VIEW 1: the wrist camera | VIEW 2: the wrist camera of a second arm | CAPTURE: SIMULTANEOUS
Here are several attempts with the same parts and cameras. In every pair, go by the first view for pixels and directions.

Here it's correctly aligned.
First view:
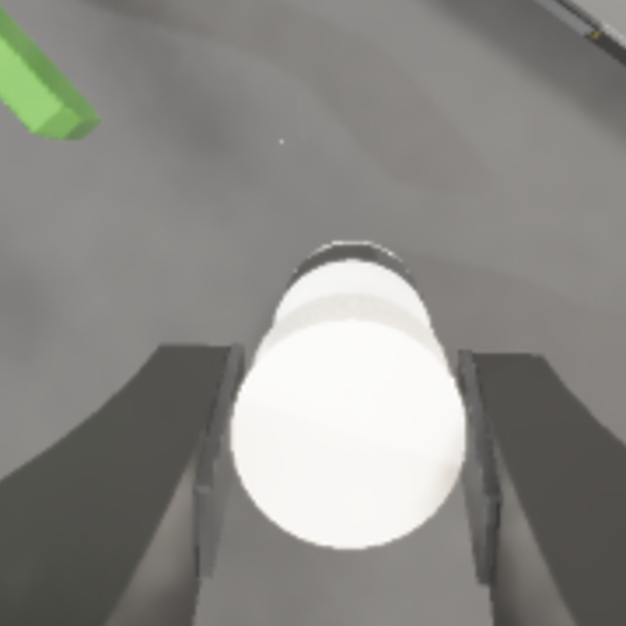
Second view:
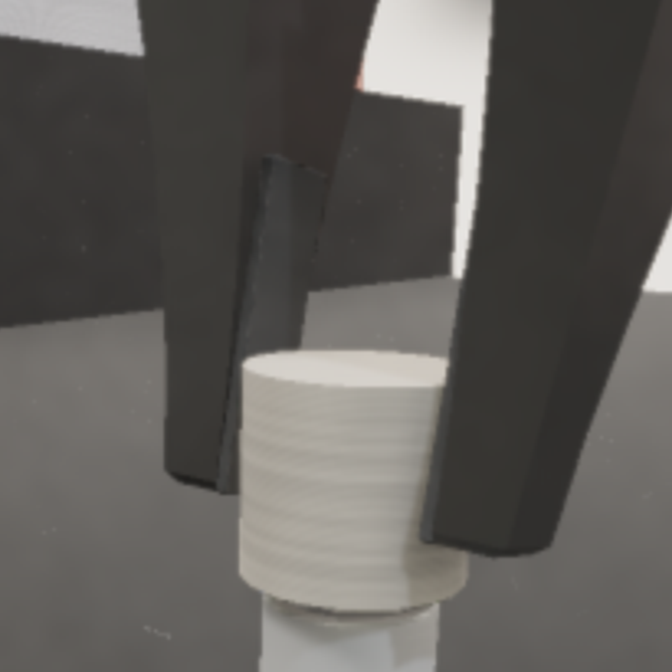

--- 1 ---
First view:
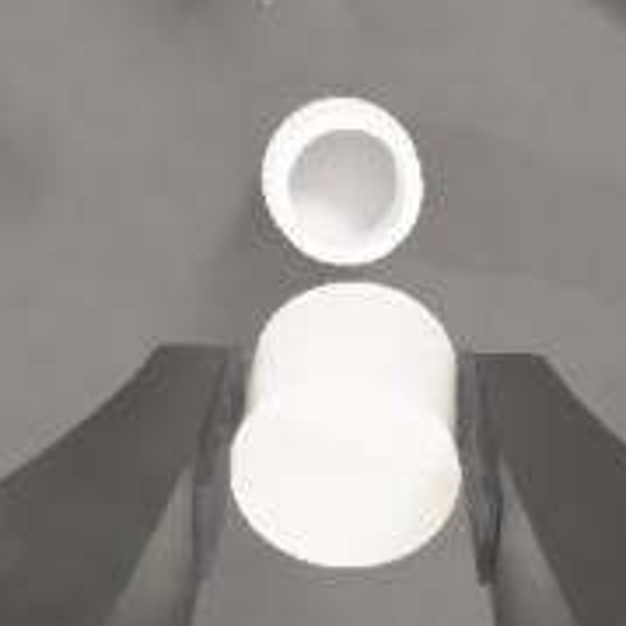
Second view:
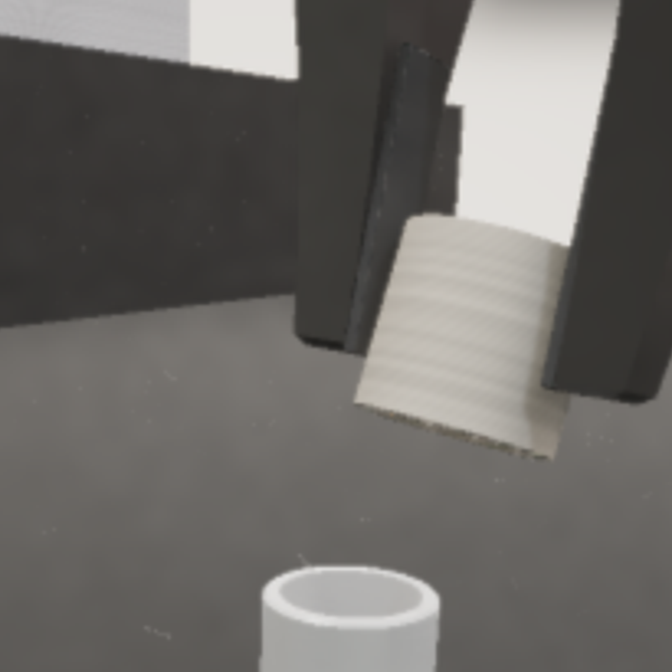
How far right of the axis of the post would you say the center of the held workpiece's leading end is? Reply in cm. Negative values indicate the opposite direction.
0.1
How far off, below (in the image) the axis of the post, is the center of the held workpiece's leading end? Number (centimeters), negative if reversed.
1.9
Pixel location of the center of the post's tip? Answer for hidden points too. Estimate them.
(346, 189)

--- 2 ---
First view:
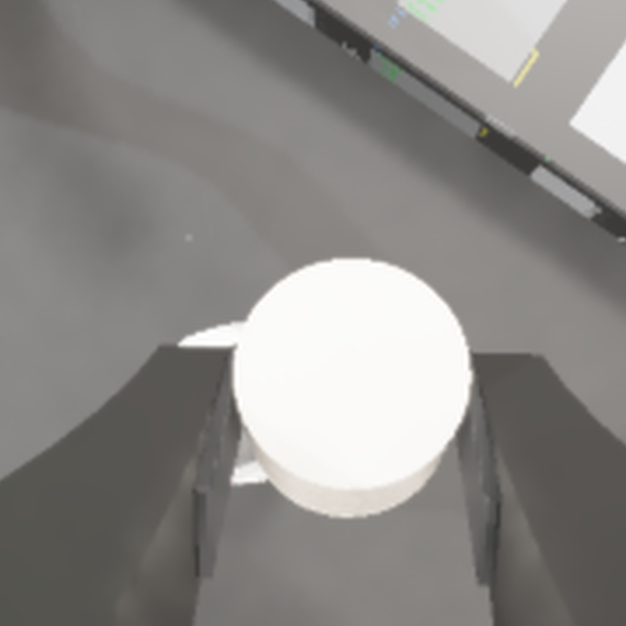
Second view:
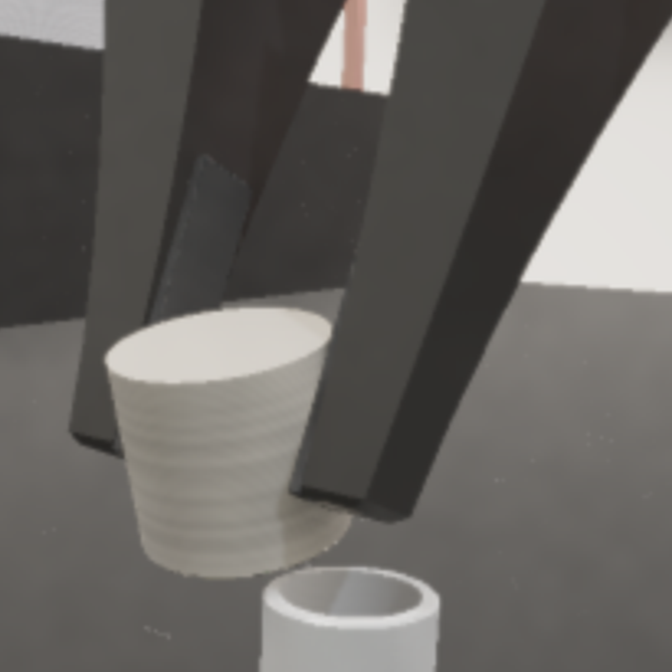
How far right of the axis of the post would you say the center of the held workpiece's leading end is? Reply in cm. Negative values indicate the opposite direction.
1.4
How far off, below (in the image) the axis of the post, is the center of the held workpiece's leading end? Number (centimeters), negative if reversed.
0.1
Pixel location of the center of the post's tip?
(222, 407)

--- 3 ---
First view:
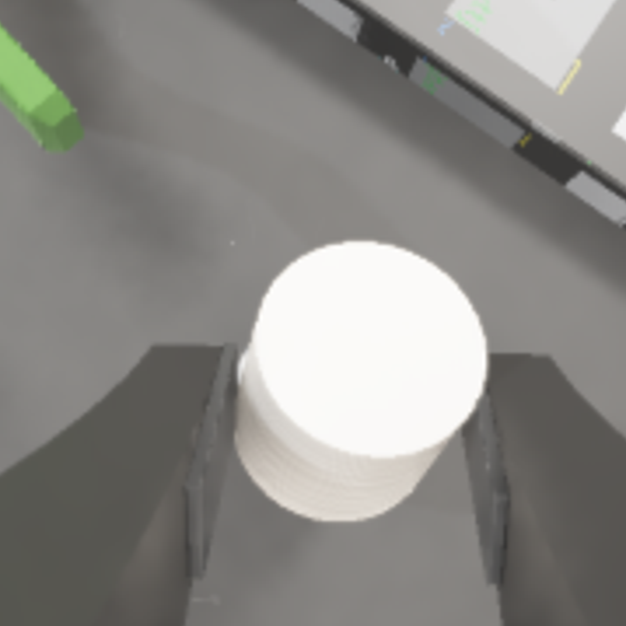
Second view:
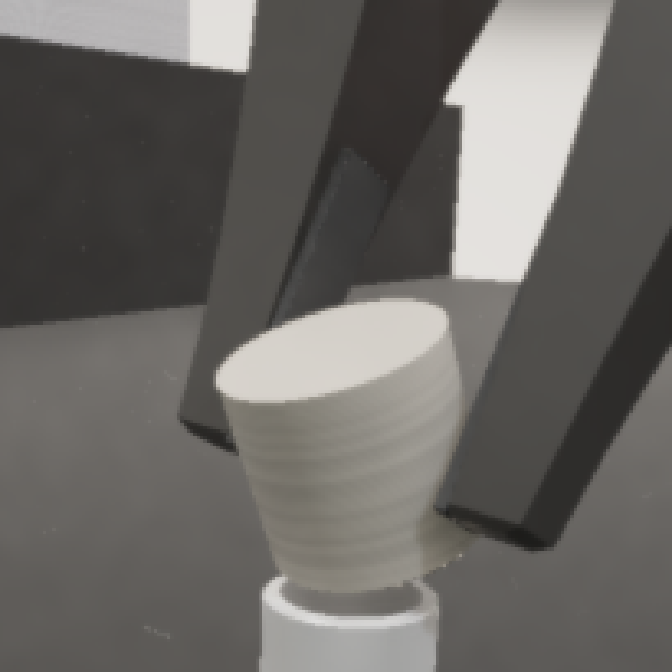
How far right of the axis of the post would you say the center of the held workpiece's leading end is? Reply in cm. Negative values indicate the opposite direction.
0.0
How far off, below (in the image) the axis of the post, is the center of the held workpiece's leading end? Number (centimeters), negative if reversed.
0.5
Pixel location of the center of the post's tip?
(328, 380)

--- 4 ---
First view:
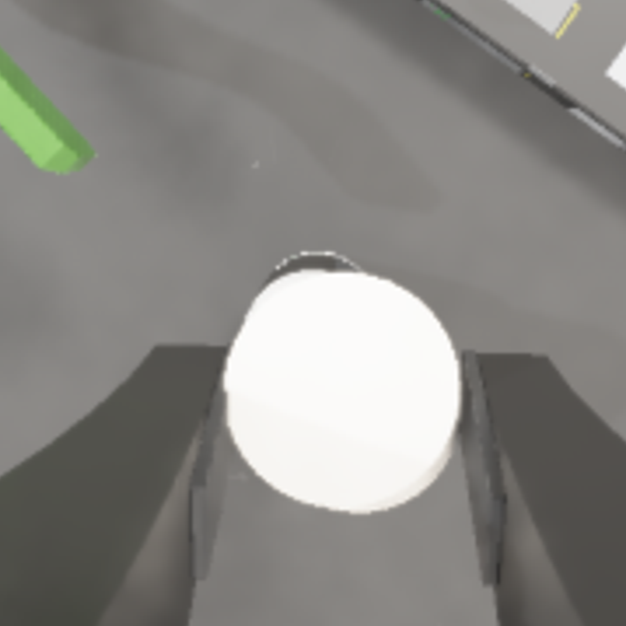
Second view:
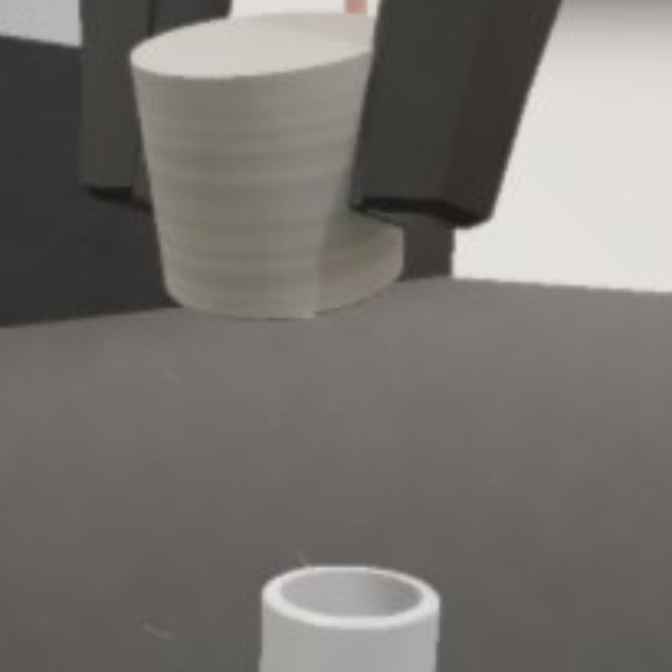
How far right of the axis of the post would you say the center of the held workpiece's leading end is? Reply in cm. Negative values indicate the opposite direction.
0.7
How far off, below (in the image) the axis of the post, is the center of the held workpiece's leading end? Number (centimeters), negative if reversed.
-0.3
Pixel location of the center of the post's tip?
(304, 378)
